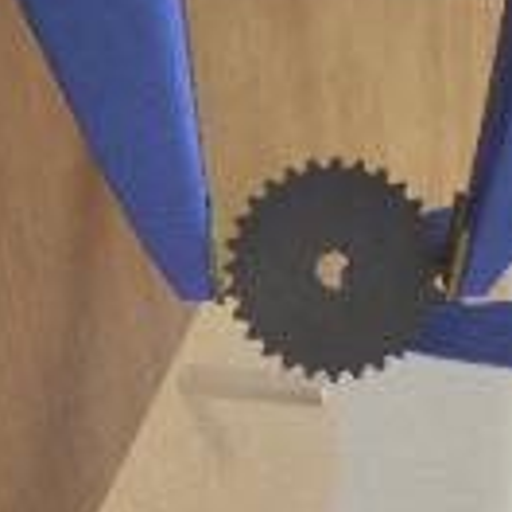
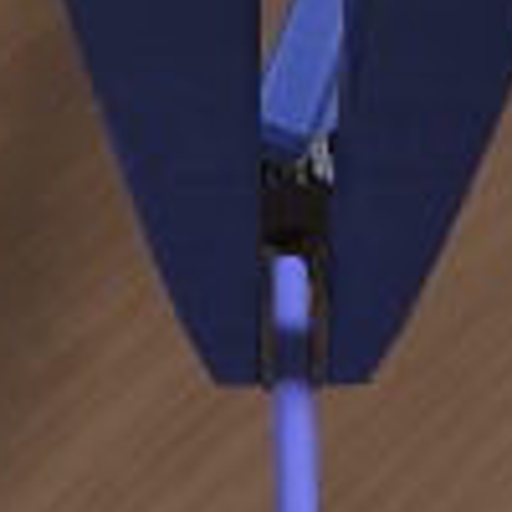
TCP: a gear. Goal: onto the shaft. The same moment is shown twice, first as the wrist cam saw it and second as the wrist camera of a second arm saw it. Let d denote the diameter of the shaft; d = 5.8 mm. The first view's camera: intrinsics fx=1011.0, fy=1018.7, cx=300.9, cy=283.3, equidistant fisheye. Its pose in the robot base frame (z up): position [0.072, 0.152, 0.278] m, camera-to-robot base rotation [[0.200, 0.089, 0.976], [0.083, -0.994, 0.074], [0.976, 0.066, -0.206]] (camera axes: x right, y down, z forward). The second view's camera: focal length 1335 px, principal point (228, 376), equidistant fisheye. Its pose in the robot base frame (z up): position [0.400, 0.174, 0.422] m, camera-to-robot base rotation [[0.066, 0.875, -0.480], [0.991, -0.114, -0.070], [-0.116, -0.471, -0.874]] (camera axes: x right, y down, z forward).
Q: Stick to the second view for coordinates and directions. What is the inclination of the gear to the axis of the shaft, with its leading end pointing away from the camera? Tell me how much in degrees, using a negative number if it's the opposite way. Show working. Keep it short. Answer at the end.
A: Leading end at (286, 236)
10 mm back along its center line: (276, 182)
If it were straight, that would be at (284, 187)
The difference has a component of 6.9 px towards the camera
At about 3.53 px/mm, that's 6.9 / 3.53 = 2.0 mm
Its rear end leans asin(2.0 / 10) = 12° that way, so its leading end points away from the camera
Final answer: 12

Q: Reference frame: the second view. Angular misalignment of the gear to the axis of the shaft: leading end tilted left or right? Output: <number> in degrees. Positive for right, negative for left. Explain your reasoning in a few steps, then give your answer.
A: Leading end at (286, 236)
10 mm back along its center line: (276, 182)
If it were straight, that would be at (284, 187)
The difference has a component of 7.3 px left
At about 5.98 px/mm, that's 7.3 / 5.98 = 1.2 mm
Its rear end leans asin(1.2 / 10) = 7° that way, so its leading end points right
Final answer: 7

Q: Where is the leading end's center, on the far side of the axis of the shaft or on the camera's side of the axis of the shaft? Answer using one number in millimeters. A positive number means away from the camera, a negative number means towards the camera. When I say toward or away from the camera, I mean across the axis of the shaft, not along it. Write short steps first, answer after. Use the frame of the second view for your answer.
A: Leading end at (286, 236), shaft at (287, 266)
Gap along the axis ≈ 7.6 mm
Pushed straight on, it lands at (288, 275)
Its miss has a component of 9.3 px away from the camera
Scale that way ≈ 3.37 px/mm
Offset = 9.3 / 3.37 = 2.8 mm
Final answer: 2.8
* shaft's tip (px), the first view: (351, 275)
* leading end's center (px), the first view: (333, 270)
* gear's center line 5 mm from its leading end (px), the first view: (334, 269)
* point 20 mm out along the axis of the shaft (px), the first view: (337, 260)
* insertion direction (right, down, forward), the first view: [0.19, 0.14, 0.97]
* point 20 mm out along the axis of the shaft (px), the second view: (283, 166)
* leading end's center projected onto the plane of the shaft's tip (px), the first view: (339, 275)

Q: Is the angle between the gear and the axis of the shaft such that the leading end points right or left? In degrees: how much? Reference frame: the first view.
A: left, 11°

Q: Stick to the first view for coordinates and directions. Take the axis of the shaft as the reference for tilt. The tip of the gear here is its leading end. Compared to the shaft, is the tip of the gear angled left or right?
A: Left.

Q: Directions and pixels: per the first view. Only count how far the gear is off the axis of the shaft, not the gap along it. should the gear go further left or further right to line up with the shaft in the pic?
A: further right

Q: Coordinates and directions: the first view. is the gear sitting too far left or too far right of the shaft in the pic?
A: too far left
